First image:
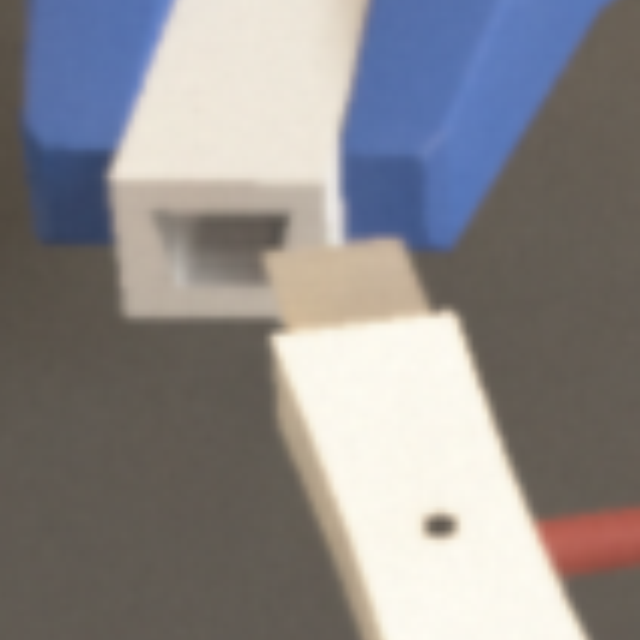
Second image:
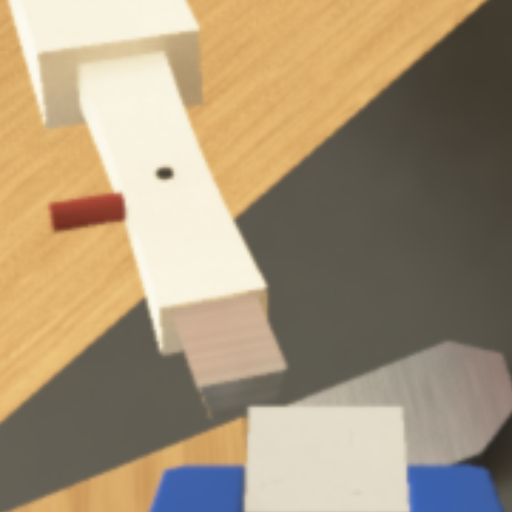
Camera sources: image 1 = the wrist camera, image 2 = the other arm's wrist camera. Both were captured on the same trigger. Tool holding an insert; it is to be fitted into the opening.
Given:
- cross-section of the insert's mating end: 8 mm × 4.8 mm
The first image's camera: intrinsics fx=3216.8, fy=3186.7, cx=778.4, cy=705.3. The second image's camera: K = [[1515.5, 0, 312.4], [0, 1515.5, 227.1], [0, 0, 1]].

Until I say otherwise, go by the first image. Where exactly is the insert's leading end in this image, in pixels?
(332, 279)
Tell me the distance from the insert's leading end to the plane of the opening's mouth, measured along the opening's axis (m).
0.0051
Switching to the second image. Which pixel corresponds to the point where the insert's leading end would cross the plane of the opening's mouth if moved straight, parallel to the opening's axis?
(241, 439)
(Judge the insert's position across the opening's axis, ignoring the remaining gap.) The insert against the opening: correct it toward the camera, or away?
away
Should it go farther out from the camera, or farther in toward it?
Farther out from the camera, 0.7 mm.
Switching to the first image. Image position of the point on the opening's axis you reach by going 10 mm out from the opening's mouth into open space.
(199, 331)
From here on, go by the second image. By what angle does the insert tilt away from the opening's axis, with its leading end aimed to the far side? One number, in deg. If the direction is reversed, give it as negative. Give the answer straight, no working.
-1
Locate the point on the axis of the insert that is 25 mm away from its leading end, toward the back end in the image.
(180, 232)
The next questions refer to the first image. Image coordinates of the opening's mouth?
(223, 249)
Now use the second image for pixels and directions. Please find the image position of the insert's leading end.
(243, 397)
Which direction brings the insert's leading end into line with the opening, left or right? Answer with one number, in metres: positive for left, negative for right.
-0.0071
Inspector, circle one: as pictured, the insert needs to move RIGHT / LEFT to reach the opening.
Right
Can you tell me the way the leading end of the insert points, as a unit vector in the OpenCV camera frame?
[0.29, 0.57, -0.77]
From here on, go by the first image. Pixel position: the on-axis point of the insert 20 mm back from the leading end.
(398, 454)
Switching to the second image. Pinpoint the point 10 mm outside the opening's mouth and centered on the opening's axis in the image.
(324, 367)
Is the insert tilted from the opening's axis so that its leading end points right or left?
right
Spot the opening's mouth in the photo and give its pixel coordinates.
(325, 447)
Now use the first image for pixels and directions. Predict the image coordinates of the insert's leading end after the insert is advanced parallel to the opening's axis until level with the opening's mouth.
(342, 239)
